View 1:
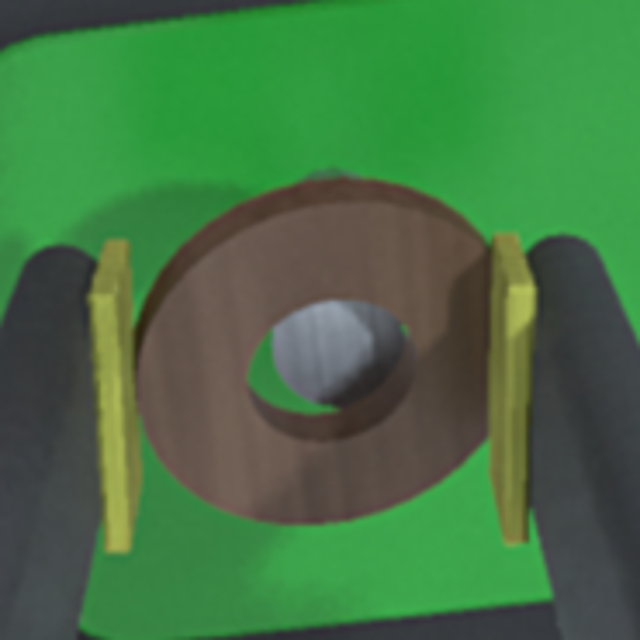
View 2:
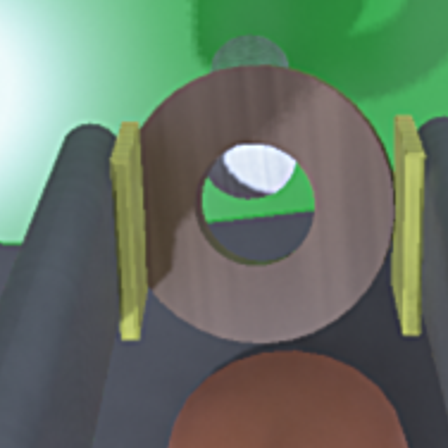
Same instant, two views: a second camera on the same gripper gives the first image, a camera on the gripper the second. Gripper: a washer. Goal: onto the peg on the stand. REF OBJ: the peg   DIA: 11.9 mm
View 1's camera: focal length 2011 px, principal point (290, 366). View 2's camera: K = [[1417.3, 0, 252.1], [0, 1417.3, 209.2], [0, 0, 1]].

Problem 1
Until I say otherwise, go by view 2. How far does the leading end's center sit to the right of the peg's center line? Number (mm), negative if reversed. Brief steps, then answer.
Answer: Leading end at (260, 201), peg at (248, 155)
Gap along the axis ≈ 7.9 mm
Pushed straight on, it lands at (260, 179)
Its miss has a component of 12.3 px right
Scale that way ≈ 7.97 px/mm
Offset = 12.3 / 7.97 = 1.5 mm
Final answer: 1.5
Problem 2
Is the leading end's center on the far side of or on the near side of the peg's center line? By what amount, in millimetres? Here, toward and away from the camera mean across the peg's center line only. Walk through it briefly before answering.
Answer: View 2: leading end at (260, 201), peg at (248, 155)
View 1: leading end at (323, 344), peg at (338, 346)
Let g be the gap along the axis, d the offset away from view 2's camera, and s the offset to the right in view 2
s ≈ 1.5 mm
In view 2 it looks 5.6 mm out along the axis: 0.33 g + 0.94 d - 0.01 s = 5.6
In view 1 it looks -0.2 mm out along the axis: 0.36 g - 0.93 d - 0.06 s = -0.2
Solving: g = 7.9 mm, d = 3.2 mm
Final answer: far side, 3.2 mm
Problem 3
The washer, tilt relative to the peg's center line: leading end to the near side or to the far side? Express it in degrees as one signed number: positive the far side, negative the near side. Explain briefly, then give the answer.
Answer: Leading end at (260, 201)
10 mm back along its center line: (244, 211)
If it were straight, that would be at (260, 233)
The difference has a component of 19.8 px to the near side
At about 8.14 px/mm, that's 19.8 / 8.14 = 2.4 mm
Its tail end leans asin(2.4 / 10) = 14° that way, so its leading end points to the far side
Final answer: 14
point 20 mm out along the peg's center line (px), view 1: (343, 434)
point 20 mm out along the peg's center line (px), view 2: (247, 214)
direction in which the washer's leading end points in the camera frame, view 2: [0.19, -0.12, 0.97]
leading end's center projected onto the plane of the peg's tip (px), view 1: (322, 312)
